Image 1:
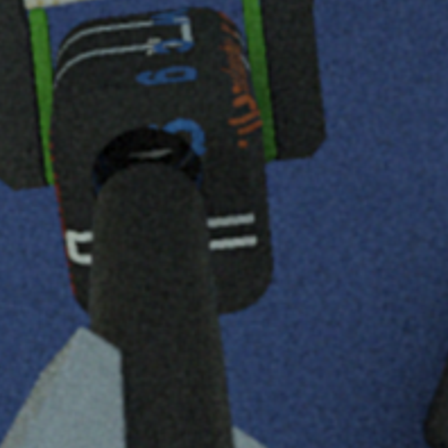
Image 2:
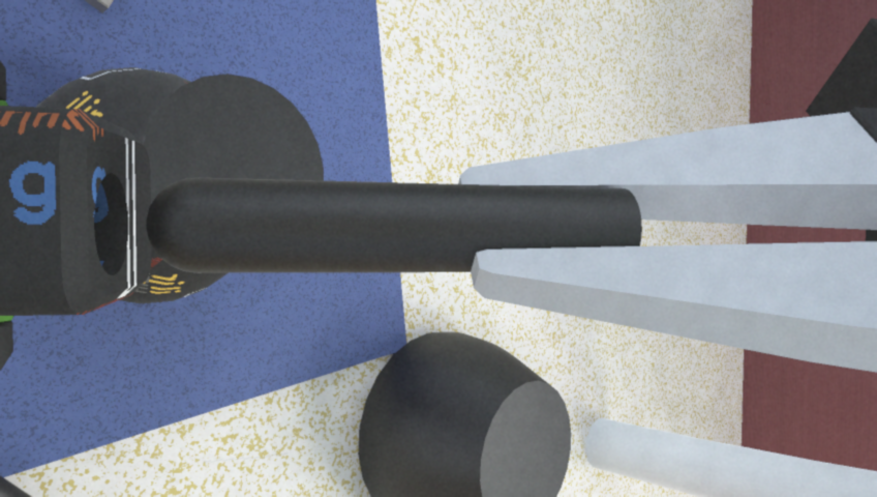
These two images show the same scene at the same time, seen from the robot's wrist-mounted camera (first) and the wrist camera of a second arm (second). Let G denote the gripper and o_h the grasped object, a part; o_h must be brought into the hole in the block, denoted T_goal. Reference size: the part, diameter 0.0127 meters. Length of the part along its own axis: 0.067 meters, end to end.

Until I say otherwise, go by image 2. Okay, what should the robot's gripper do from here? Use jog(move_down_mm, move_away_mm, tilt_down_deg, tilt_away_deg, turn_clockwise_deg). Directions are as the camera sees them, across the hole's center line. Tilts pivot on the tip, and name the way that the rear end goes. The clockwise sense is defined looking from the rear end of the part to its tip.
jog(0.0, 0.0, 0, 0, 0)
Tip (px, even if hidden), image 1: (148, 196)
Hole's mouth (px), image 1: (147, 180)
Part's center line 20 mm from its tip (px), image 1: (152, 280)
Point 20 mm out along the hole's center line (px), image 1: (151, 260)
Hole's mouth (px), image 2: (112, 224)
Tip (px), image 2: (148, 224)
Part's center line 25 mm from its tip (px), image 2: (342, 227)
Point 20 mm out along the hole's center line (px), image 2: (272, 226)
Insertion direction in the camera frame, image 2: [-0.98, 0.00, -0.19]
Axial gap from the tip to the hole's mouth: 4 mm
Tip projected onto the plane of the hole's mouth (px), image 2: (112, 224)
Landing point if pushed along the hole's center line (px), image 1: (147, 180)
